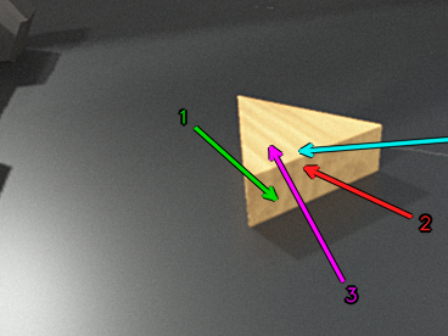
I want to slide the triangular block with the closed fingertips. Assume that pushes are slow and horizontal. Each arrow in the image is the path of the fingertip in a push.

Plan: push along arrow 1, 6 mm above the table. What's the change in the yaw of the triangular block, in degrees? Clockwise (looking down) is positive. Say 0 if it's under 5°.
-15
